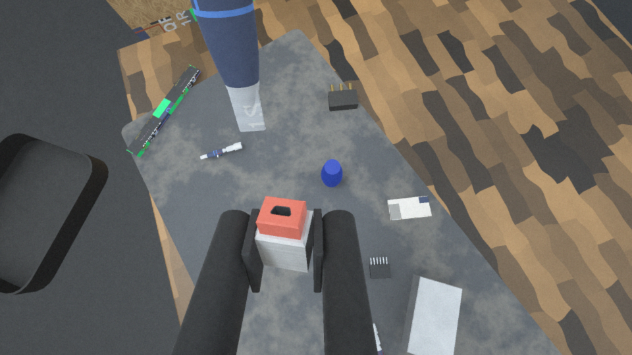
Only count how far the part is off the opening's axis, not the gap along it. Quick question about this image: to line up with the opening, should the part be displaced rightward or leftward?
It should be displaced rightward.
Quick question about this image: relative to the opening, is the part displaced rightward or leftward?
It's displaced leftward.
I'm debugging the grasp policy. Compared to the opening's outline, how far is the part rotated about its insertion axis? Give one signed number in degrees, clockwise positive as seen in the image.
-15°
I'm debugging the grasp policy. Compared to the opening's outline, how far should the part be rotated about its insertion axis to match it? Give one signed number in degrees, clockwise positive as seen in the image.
15°
